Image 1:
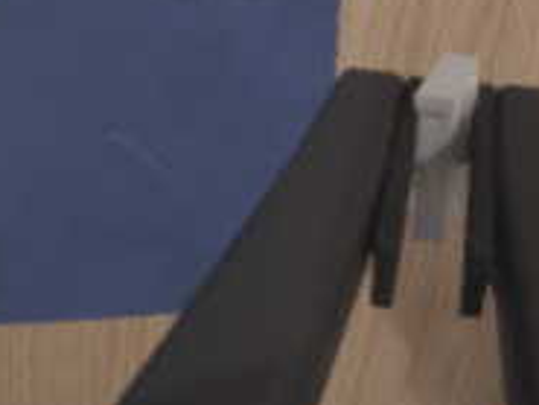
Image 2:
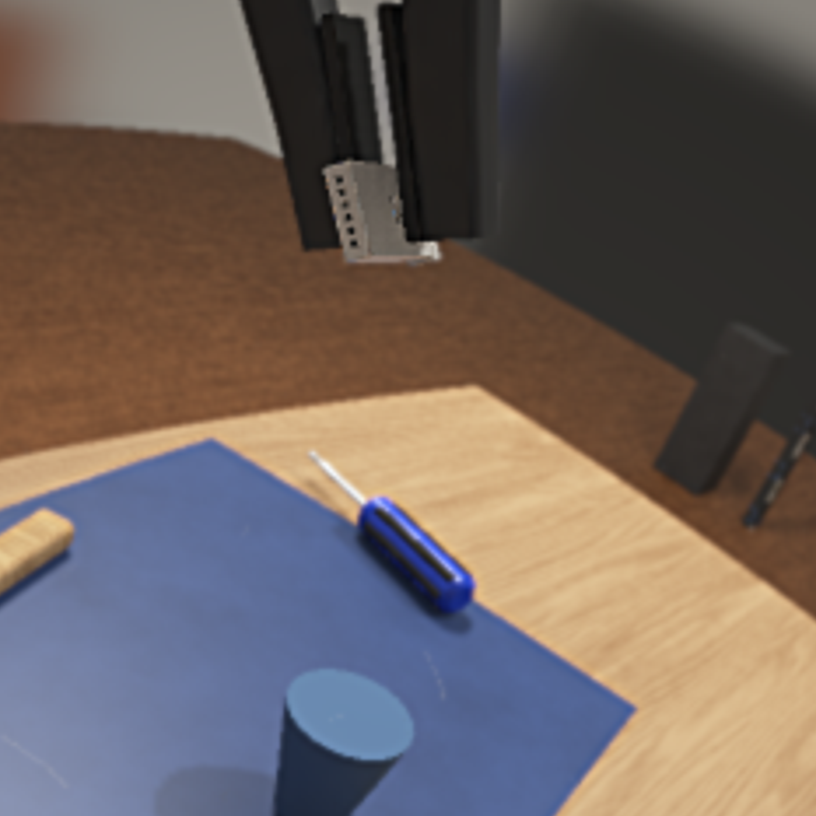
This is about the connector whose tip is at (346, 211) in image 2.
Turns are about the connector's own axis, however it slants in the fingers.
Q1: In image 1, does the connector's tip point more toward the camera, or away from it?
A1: Away
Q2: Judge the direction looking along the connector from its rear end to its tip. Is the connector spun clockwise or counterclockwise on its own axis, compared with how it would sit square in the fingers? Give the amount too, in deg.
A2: 10 degrees clockwise
